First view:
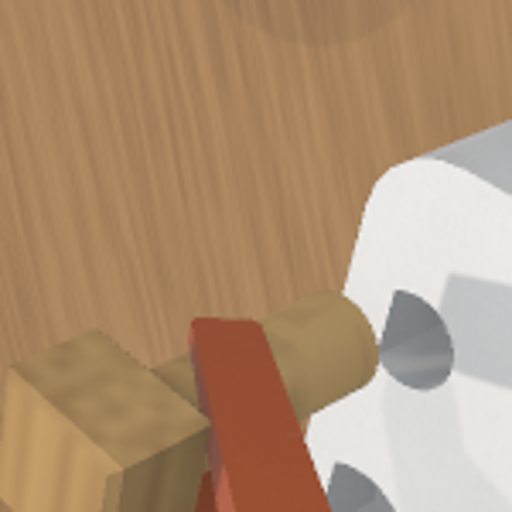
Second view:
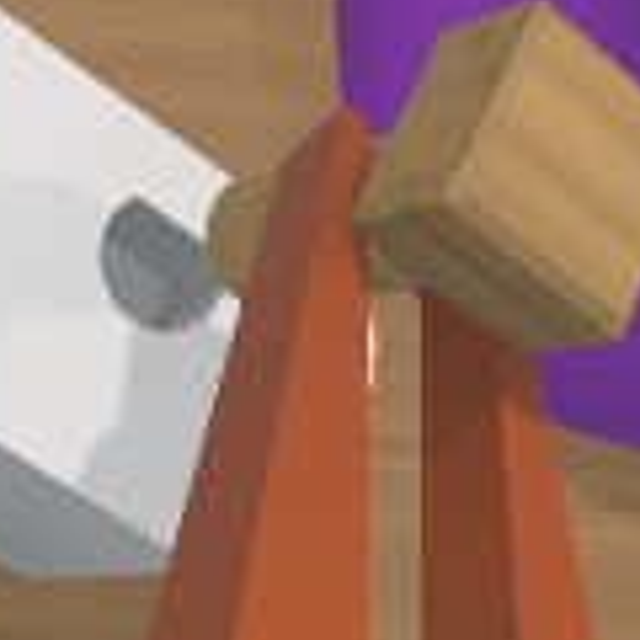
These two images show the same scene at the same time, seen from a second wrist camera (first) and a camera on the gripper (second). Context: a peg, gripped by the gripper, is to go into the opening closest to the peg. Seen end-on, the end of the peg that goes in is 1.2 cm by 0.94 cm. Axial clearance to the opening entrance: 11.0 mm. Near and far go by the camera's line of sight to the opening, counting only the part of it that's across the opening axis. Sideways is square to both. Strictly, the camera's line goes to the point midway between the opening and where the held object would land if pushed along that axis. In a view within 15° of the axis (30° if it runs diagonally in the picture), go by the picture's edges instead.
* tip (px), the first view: (335,340)
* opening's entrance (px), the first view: (409,340)
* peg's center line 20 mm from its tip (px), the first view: (207,404)
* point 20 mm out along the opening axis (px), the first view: (286,401)
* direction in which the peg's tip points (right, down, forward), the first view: [0.80, -0.31, 0.51]
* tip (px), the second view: (268,241)
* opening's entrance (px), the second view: (164,261)
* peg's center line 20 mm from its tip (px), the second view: (406,209)
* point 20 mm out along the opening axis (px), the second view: (284,222)
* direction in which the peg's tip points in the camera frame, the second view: [-0.57, 0.13, 0.81]
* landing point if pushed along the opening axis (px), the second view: (204,261)
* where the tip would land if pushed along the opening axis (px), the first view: (401,308)
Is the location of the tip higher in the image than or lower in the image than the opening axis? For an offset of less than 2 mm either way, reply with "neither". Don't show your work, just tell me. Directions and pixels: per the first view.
higher
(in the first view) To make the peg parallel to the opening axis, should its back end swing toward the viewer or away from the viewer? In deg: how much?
2° away
